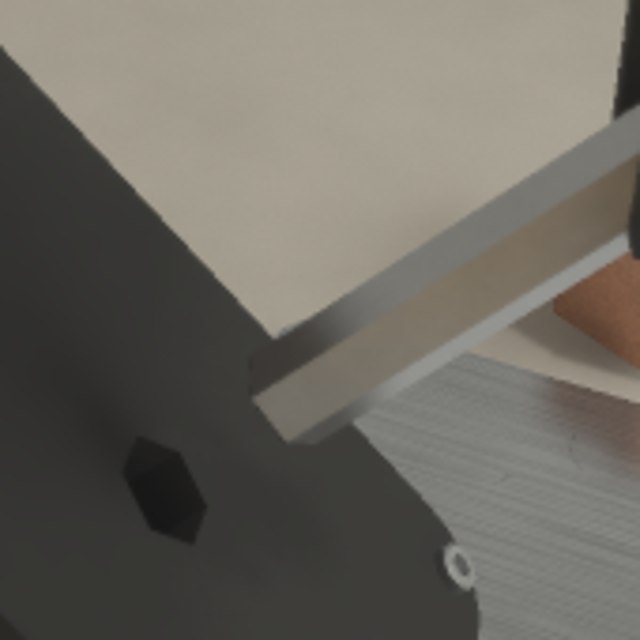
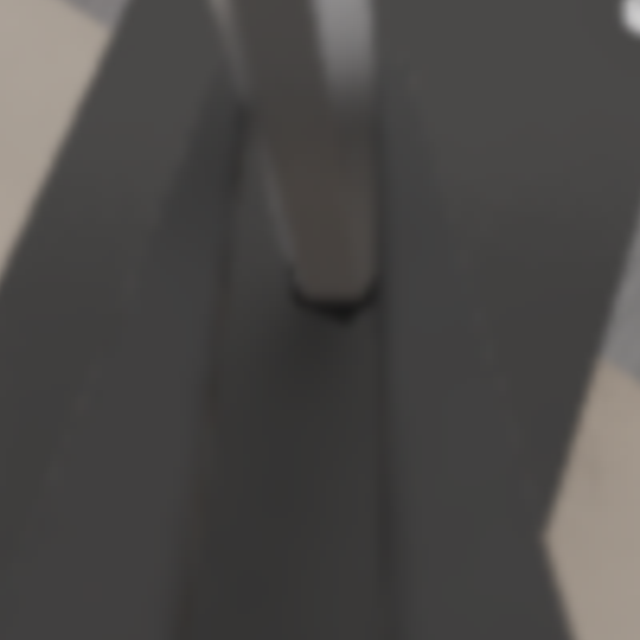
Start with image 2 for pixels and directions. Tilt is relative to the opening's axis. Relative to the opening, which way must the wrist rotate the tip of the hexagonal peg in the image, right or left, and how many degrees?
Left, 3.4 degrees
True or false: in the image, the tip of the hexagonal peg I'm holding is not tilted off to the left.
True
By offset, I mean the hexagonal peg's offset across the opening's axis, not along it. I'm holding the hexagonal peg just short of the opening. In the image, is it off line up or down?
down
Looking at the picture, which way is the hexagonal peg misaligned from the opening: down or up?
Down
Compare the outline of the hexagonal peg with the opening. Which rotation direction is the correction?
Clockwise
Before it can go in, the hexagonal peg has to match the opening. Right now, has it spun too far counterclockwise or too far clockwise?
counterclockwise
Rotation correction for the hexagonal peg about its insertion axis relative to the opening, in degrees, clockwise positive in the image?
+18.9
